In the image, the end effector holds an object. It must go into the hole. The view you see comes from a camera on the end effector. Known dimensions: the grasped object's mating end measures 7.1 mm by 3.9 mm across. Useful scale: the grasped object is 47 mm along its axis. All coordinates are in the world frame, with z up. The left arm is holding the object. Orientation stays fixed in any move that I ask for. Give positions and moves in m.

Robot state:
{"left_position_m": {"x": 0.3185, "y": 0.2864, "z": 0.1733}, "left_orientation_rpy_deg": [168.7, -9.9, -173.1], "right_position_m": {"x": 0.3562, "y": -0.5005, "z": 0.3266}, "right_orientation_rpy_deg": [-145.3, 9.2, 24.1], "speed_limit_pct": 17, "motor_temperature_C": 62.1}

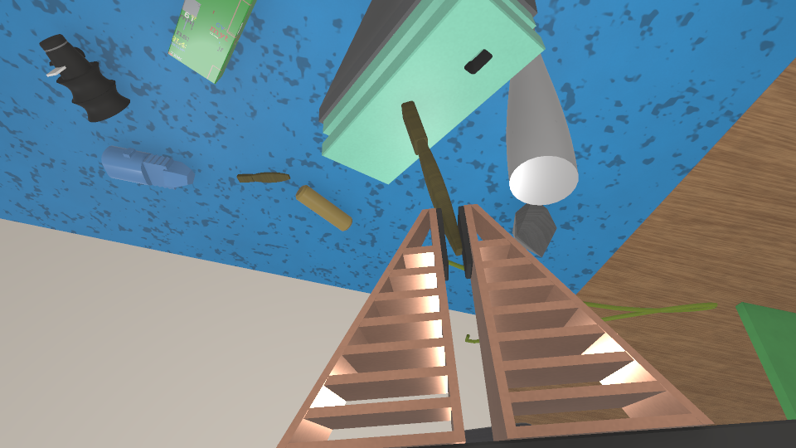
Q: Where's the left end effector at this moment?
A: {"x": 0.3185, "y": 0.2864, "z": 0.1733}
